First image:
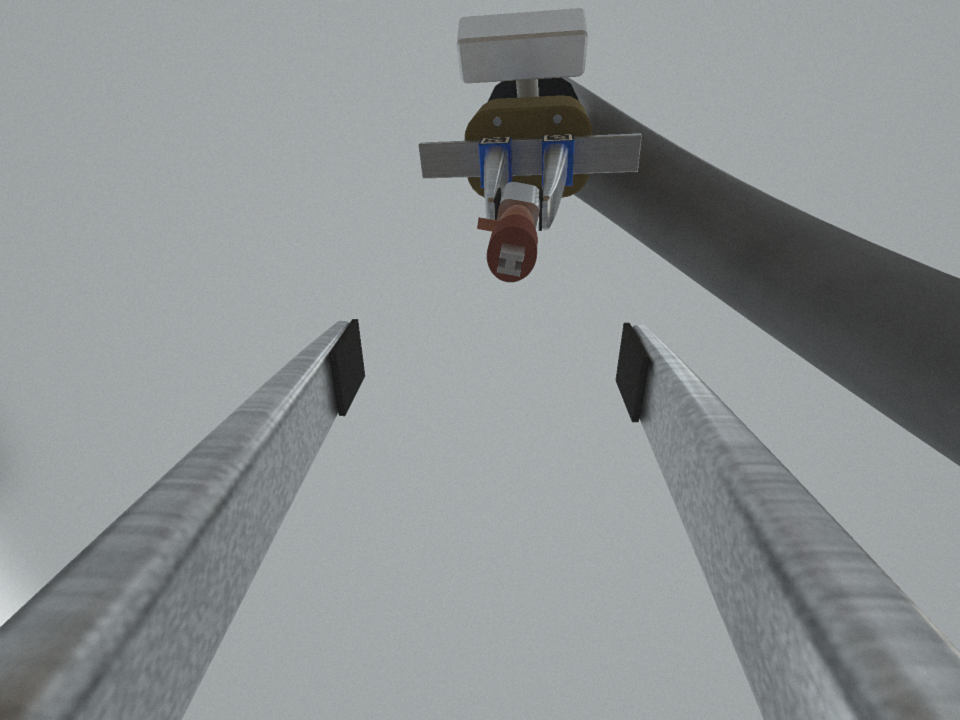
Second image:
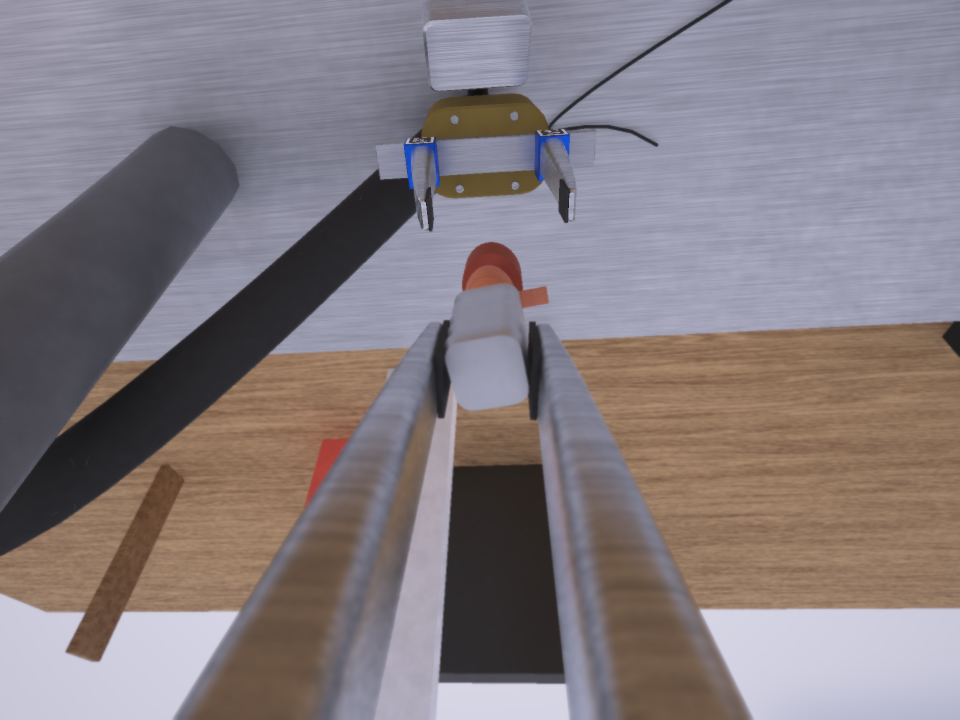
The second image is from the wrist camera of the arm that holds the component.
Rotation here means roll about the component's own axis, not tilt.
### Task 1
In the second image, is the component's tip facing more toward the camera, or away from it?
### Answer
away
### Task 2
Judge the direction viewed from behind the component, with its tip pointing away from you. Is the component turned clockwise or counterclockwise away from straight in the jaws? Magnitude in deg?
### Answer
counterclockwise, 12°
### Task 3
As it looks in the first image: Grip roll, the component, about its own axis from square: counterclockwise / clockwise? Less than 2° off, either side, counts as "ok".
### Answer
clockwise
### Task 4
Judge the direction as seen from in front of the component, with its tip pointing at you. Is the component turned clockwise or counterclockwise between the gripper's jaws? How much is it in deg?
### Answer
clockwise, 12°
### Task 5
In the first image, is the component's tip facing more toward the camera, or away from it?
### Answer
toward
